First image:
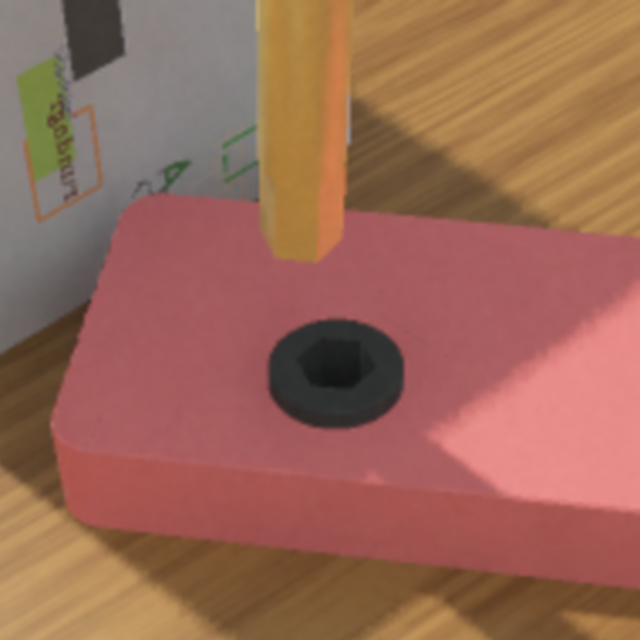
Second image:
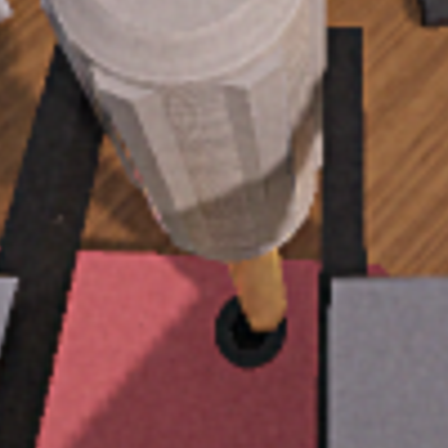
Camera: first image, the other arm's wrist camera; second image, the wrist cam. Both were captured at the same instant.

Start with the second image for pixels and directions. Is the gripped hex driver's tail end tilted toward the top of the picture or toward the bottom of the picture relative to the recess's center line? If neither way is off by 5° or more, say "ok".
up

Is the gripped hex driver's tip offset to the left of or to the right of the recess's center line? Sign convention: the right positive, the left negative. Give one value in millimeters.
+3.4

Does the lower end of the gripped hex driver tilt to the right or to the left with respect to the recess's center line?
right

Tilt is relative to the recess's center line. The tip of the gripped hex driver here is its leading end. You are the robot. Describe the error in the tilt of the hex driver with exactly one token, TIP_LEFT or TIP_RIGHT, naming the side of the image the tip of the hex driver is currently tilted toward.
TIP_RIGHT

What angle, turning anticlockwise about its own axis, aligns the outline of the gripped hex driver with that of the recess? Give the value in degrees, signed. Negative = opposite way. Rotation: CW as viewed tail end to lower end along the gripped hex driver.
-2

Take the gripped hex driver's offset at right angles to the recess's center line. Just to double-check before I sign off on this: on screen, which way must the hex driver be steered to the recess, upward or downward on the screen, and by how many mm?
Downward, 2.5 mm

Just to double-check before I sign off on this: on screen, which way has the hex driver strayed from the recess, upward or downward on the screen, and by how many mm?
Upward, 2.5 mm

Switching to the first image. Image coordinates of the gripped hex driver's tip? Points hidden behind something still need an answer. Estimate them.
[300, 236]

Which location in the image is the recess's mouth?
[336, 363]

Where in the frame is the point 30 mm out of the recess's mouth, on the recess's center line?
[337, 121]

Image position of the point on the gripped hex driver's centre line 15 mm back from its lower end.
[303, 114]

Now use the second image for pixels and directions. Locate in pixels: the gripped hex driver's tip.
[265, 309]

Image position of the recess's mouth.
[250, 329]

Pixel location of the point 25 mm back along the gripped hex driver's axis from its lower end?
[258, 281]

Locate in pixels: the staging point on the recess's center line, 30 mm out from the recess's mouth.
[246, 318]

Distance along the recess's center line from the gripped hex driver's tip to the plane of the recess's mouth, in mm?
18.5 mm

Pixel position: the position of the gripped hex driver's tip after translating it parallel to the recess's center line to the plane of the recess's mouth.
[266, 316]

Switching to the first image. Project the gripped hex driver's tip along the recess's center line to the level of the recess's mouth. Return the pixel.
[303, 376]
